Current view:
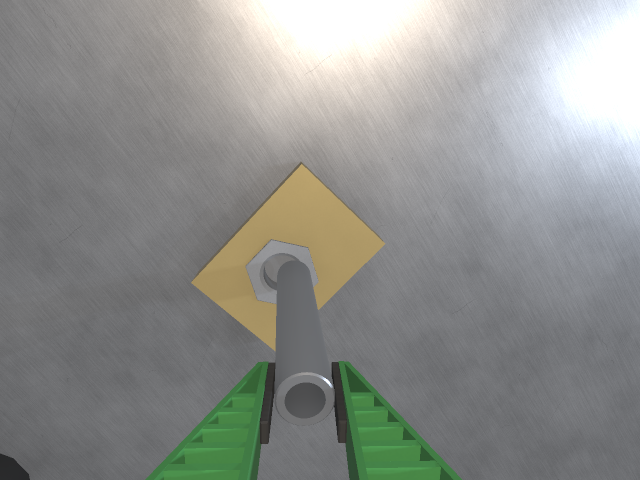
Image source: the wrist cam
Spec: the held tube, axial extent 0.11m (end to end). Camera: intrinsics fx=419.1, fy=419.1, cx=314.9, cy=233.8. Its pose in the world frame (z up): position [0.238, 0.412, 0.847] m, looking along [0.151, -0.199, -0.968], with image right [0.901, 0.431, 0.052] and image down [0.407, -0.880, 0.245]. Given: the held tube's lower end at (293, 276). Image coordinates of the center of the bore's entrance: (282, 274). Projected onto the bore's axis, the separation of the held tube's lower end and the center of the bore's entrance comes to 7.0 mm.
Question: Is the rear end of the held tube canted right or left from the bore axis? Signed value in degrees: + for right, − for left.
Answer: 2
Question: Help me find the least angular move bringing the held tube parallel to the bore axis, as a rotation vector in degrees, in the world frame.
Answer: [1, -1, 0]
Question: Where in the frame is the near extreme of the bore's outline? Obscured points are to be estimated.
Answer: (282, 256)
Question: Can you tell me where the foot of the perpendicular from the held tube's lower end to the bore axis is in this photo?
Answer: (282, 279)
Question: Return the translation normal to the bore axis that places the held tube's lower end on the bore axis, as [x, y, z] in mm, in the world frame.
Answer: [-5.3, -4.2, 0.0]
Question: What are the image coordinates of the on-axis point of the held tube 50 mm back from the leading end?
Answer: (297, 315)
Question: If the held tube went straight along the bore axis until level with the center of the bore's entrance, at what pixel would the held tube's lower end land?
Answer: (293, 272)
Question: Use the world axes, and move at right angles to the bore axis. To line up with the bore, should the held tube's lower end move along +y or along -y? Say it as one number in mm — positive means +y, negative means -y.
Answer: -4.2
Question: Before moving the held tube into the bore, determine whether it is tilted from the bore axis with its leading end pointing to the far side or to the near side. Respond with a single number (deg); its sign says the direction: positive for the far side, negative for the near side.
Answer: 0
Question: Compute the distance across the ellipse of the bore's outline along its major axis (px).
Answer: 38 px
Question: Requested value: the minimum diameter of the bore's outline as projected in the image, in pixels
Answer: 36 px
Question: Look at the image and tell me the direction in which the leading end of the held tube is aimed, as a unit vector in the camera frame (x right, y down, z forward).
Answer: [-0.08, -0.24, 0.97]
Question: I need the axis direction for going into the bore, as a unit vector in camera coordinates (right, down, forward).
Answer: [-0.05, -0.24, 0.97]
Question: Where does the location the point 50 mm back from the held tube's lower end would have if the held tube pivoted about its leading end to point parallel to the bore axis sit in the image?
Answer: (294, 315)
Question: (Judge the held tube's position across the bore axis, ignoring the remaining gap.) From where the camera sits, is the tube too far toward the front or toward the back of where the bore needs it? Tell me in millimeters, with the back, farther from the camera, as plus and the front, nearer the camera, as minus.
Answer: -1.8 mm
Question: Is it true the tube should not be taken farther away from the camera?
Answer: No
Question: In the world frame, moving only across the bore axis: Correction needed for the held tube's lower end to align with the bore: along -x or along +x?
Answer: -x
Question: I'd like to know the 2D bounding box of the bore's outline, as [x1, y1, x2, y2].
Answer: [263, 256, 301, 292]
